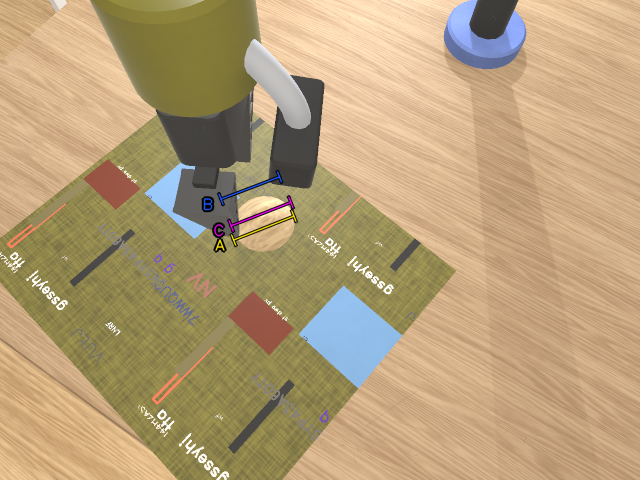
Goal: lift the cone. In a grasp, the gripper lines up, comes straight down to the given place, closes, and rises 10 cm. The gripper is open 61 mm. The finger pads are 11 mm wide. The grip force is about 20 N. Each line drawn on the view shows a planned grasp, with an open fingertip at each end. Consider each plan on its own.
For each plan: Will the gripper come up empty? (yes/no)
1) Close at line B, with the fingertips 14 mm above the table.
yes
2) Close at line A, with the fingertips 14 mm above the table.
yes
